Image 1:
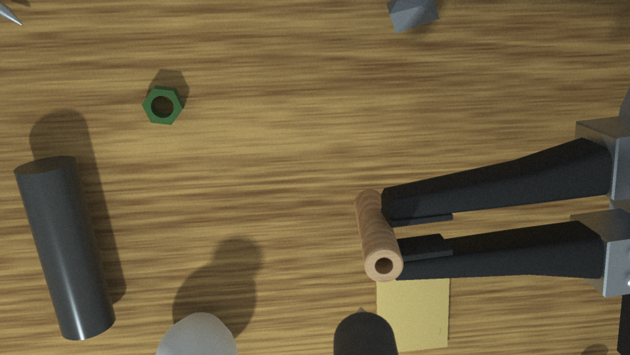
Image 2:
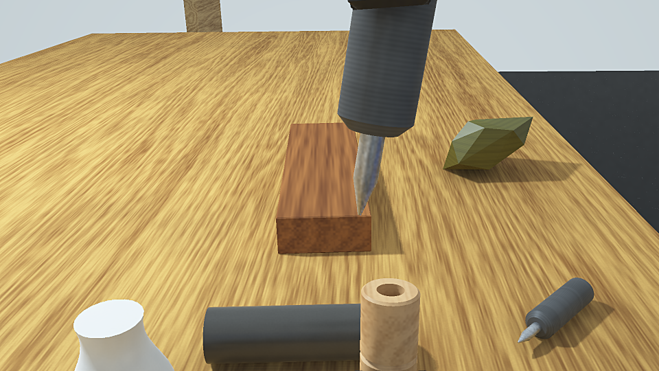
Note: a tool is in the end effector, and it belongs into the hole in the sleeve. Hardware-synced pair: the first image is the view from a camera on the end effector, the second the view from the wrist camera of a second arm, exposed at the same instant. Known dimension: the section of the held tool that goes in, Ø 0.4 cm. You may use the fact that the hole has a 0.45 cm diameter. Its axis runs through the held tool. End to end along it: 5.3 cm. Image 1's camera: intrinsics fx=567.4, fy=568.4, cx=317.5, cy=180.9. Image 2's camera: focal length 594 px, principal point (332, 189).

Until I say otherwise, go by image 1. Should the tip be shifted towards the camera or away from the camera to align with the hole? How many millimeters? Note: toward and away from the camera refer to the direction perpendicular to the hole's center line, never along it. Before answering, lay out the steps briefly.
Image 1: tip at (360, 308), hole at (384, 265)
Image 2: tip at (359, 214), hole at (390, 289)
Let g be the gap along the axis, d the offset away from image 1's camera, and s the offset to the right in image 1
s ≈ -7.1 mm
In image 1 it looks 8.2 mm out along the axis: 0.47 g + 0.88 d + 0.05 s = 8.2
In image 2 it looks 12.0 mm out along the axis: 0.9 g - 0.09 d - 0.43 s = 12.0
Solving: g = 10.4 mm, d = 4.2 mm
So: Towards, 4.2 mm
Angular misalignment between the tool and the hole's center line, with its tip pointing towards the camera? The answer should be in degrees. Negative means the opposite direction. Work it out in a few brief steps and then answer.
If it were straight, the tool would be seen about 32° from end-on
It's seen about 23° from end-on
Its tail end leans 32 - 23 = 9° towards the camera, so its tip points away from the camera
So: -9
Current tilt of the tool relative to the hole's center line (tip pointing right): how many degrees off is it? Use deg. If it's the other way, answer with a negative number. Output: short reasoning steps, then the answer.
Tip at (360, 308)
10 mm back along its center line: (362, 327)
If it were straight, that would be at (364, 333)
The difference has a component of 0.2 px left
At about 4.74 px/mm, that's 0.2 / 4.74 = 0.0 mm
Its tail end leans asin(0.0 / 10) = 0° that way
So: 0
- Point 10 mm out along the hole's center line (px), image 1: (388, 286)
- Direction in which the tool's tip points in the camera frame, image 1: [0.03, -0.18, 0.98]
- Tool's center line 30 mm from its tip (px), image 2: (390, 28)
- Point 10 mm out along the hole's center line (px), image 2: (392, 231)
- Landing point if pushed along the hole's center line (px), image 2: (358, 272)
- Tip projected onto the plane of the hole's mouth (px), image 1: (358, 285)
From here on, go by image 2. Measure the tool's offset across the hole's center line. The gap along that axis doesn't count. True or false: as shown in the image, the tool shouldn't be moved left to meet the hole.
True
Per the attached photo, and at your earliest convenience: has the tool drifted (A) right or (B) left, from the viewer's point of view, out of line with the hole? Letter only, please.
B
